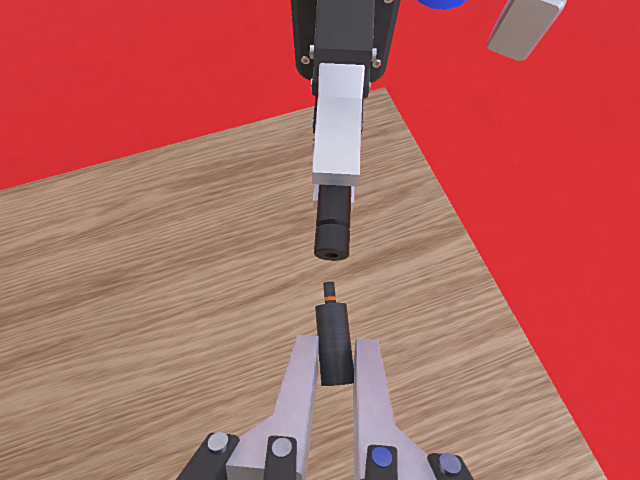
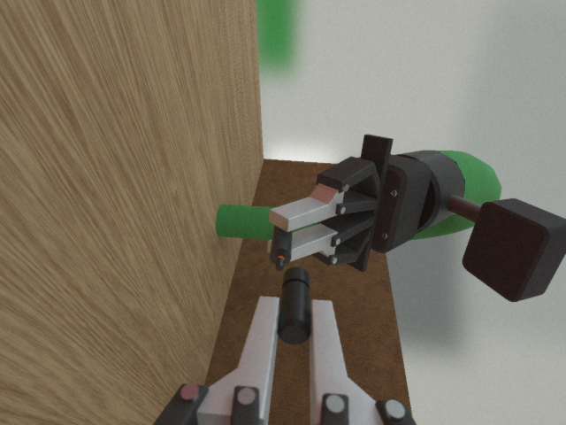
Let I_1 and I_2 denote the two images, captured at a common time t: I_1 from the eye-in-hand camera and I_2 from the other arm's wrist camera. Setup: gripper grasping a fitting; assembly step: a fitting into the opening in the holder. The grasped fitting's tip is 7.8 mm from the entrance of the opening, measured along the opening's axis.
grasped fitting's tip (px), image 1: (328, 282)
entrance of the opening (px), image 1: (331, 255)
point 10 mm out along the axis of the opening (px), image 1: (329, 282)
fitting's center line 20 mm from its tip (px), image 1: (333, 337)
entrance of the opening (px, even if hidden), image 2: (296, 277)
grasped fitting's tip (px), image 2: (279, 268)
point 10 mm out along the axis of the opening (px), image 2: (297, 266)
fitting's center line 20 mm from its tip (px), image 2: (281, 244)
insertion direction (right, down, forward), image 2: [-0.07, 0.39, -0.92]
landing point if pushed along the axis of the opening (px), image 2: (278, 277)
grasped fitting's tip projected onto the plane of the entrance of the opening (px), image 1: (329, 262)
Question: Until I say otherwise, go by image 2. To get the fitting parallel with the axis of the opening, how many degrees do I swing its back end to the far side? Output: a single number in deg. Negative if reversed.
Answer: 8
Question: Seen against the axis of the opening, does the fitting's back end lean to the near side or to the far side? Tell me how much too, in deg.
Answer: 8° to the near side
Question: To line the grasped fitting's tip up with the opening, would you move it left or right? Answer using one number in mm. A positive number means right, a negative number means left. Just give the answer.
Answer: 8.9
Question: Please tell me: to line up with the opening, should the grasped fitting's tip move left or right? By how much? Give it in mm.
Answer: 8.9 mm right
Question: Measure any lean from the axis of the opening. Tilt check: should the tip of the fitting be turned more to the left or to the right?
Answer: left
